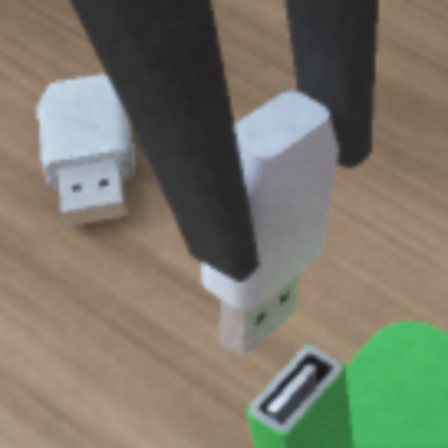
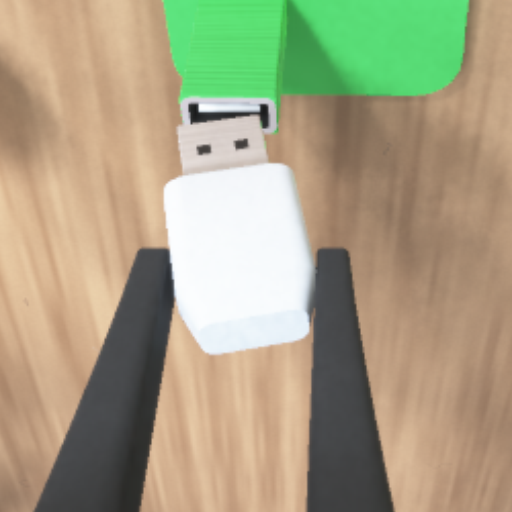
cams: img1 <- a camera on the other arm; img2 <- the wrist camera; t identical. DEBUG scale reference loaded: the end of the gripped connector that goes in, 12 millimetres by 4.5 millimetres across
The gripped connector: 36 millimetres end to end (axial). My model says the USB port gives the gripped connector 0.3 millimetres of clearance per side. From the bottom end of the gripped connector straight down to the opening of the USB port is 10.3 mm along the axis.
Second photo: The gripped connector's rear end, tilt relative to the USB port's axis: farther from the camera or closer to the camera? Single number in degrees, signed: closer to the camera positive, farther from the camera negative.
-2
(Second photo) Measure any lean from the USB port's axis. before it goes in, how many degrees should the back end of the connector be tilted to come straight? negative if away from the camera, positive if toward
+2°
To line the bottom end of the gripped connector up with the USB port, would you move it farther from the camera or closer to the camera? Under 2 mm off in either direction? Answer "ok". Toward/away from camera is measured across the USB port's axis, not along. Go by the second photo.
farther
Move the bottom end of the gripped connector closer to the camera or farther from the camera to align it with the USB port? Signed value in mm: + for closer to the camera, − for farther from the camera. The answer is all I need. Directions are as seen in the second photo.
-6
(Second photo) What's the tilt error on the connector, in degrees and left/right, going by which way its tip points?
13° left
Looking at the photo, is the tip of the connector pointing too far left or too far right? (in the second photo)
It's pointing too far left.
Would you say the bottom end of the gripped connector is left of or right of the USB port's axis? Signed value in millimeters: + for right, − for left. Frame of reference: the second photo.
-1
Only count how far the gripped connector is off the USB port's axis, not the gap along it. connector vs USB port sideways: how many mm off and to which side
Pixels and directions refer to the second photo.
1 mm, left
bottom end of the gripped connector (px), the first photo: (257, 327)
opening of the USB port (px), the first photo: (296, 387)
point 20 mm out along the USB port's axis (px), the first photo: (281, 304)
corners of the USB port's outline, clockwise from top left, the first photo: (308, 351), (335, 367), (282, 425), (256, 409)
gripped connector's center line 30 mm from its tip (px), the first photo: (274, 162)
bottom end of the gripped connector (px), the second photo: (219, 130)
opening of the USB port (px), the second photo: (229, 115)
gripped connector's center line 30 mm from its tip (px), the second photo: (248, 293)
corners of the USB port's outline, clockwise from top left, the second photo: (187, 103), (268, 103), (270, 128), (191, 127)
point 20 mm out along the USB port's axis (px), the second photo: (216, 204)
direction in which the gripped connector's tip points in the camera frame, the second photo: [-0.21, -0.77, 0.61]
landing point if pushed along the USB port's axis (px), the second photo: (225, 86)
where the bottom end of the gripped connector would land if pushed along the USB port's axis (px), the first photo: (265, 369)
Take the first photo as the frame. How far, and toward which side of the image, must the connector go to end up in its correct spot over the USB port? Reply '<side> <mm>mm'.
right 4mm
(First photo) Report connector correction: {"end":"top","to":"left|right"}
{"end":"top","to":"left"}
